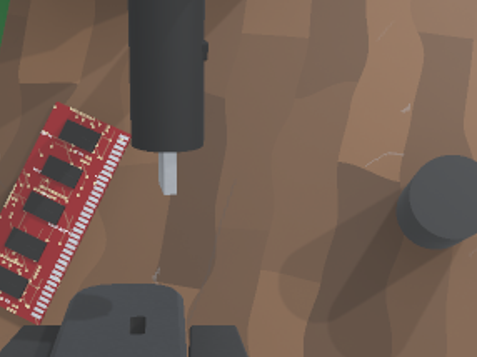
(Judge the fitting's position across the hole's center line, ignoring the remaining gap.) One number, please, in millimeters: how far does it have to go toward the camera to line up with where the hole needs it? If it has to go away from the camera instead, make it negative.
+2.2 mm

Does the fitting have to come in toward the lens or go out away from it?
in

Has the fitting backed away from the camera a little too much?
Yes

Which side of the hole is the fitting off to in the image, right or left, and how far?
Right, 4.6 mm

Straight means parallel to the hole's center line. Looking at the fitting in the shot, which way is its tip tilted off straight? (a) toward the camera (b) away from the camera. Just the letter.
b
